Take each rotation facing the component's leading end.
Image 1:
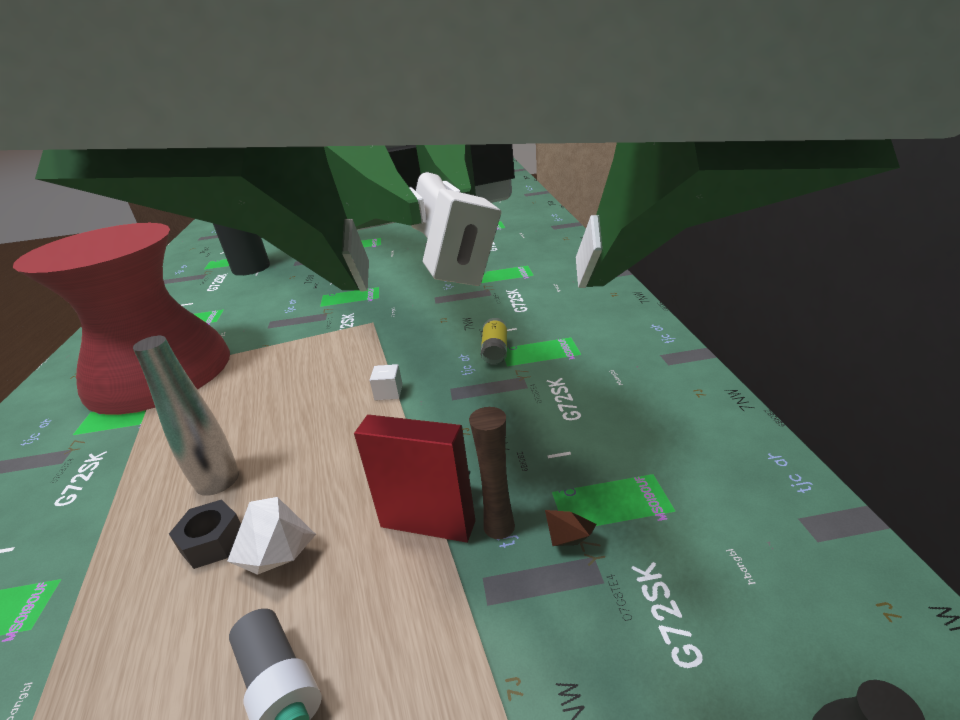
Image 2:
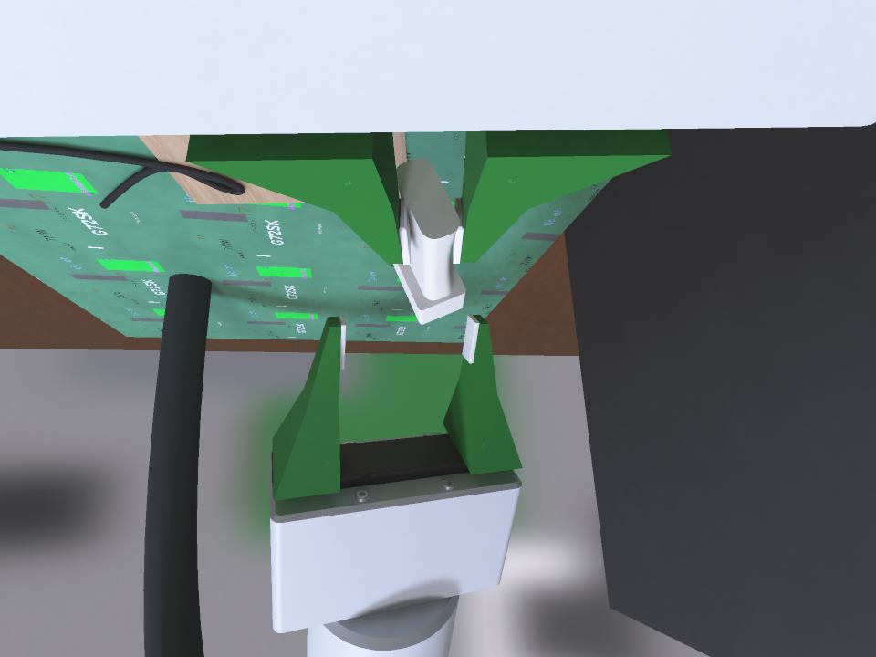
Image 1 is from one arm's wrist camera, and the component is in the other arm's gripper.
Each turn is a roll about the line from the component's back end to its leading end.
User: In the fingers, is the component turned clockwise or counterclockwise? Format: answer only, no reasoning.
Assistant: Clockwise
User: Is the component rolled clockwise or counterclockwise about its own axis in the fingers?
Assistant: Clockwise
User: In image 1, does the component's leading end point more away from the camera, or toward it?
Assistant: Toward
